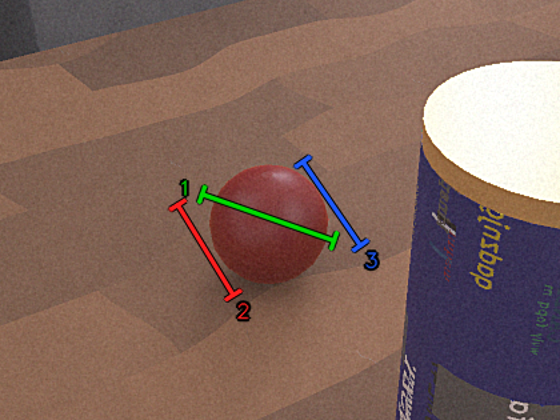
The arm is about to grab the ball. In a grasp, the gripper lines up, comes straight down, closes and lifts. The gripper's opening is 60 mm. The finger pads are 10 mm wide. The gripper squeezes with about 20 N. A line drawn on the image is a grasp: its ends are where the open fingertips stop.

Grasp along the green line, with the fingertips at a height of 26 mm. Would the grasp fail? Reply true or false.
false
